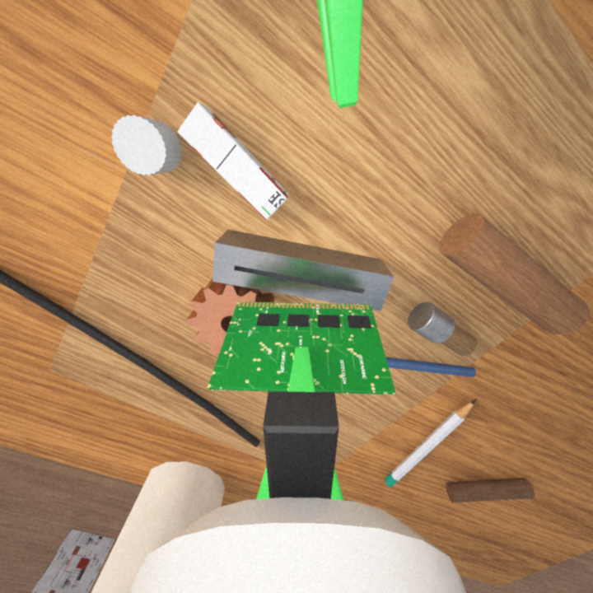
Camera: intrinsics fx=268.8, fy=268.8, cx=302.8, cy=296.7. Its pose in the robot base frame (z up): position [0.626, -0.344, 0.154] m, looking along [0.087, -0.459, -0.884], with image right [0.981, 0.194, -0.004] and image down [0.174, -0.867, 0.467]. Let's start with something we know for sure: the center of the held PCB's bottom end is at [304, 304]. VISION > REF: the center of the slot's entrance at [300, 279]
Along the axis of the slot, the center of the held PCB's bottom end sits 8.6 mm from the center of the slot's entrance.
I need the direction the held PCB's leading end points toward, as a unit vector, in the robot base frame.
[-0.01, 0.16, -0.99]

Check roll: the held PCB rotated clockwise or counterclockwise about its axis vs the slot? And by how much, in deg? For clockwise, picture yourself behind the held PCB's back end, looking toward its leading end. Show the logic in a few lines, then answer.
Across its leading end, its midline runs from [240, 302] to [368, 305]
Matched to the slot, that would run from [239, 293] to [365, 314]
So it's rolled about 11° counterclockwise
=> 11° counterclockwise

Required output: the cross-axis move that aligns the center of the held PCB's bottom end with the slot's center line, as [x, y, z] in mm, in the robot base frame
[-3.7, 9.1, 0.0]

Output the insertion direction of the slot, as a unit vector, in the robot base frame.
[0.00, 0.00, -1.00]

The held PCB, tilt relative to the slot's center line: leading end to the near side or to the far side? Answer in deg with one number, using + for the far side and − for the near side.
-9

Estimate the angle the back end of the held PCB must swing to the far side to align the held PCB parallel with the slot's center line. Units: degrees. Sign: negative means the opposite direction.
-9

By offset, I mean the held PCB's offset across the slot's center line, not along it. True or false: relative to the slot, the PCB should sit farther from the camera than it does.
False

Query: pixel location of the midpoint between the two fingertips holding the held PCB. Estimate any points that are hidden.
[301, 357]

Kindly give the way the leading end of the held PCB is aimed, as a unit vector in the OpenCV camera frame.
[0.02, -0.60, 0.80]

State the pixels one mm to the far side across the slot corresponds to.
1.8

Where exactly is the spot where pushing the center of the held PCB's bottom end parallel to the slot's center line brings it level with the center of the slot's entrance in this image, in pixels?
[304, 296]
